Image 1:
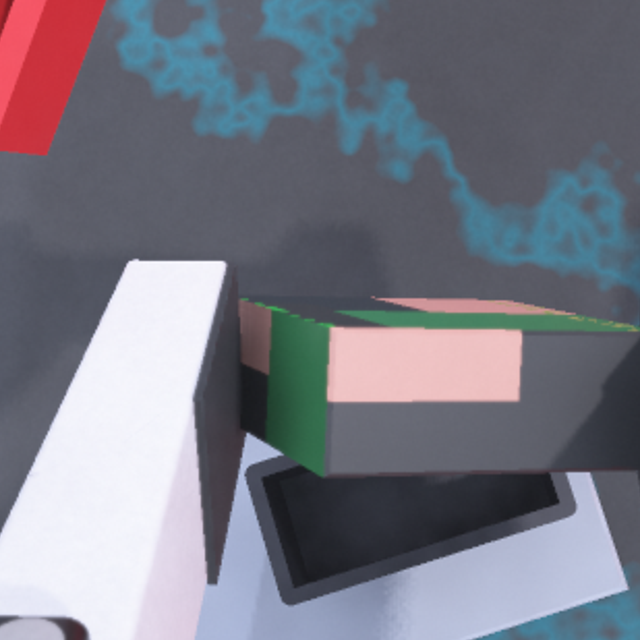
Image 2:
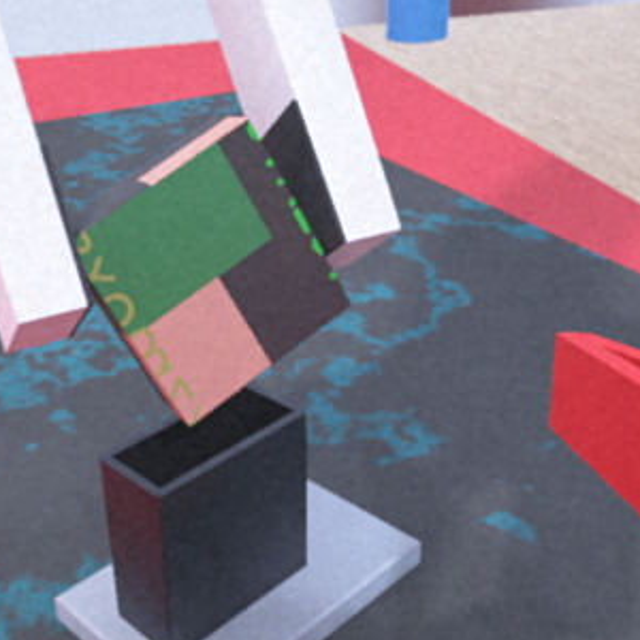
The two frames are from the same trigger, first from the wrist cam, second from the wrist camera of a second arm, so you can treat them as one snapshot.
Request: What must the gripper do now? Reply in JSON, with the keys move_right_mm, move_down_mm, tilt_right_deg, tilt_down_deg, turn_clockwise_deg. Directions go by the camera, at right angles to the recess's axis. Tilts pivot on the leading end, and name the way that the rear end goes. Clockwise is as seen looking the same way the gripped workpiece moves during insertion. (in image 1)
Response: {"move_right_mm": 3.5, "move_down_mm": 12.4, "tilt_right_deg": -23, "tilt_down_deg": -12, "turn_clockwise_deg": -18}
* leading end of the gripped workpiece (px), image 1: (365, 355)
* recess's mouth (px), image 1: (409, 490)
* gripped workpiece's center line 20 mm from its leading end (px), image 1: (447, 383)
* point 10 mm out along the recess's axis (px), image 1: (406, 488)
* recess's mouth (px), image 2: (205, 432)
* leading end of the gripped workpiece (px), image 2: (257, 355)
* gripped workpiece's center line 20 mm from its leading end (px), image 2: (187, 242)
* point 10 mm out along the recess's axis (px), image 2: (202, 379)
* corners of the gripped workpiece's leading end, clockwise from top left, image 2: (165, 403), (316, 291), (352, 305), (190, 427)
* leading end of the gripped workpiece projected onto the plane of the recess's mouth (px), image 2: (260, 465)
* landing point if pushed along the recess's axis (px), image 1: (376, 373)
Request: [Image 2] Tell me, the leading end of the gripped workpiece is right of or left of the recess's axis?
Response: right
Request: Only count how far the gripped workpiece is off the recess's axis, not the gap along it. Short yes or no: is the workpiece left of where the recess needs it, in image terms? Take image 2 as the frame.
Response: No
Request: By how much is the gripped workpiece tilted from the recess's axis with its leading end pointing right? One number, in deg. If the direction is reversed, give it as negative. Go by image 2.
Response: 27
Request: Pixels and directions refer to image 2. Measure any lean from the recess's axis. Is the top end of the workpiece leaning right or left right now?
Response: Left
